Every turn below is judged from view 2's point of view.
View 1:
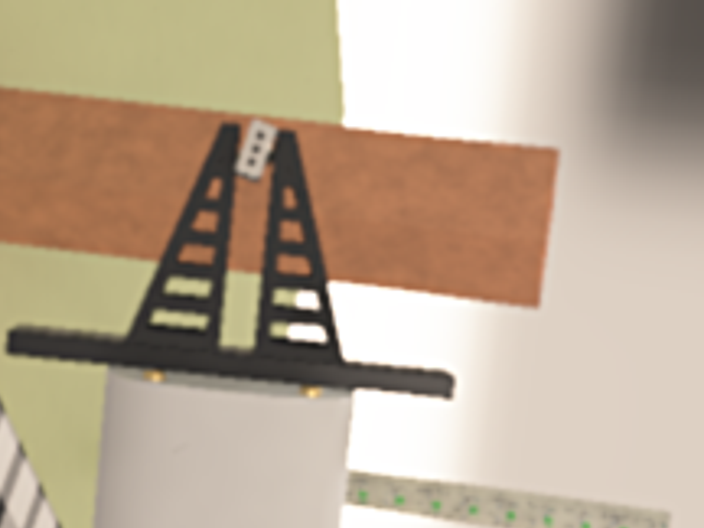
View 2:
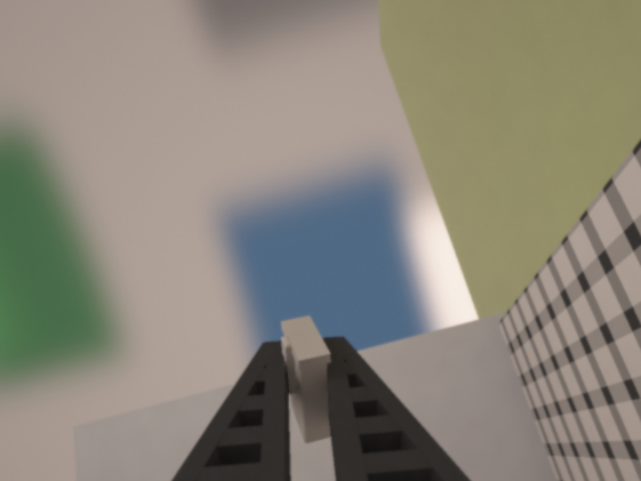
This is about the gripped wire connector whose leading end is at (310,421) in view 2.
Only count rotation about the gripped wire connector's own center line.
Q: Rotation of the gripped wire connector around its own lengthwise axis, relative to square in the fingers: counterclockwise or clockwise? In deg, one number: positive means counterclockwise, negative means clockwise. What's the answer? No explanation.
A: 13
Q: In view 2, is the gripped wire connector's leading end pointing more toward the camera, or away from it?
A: Away
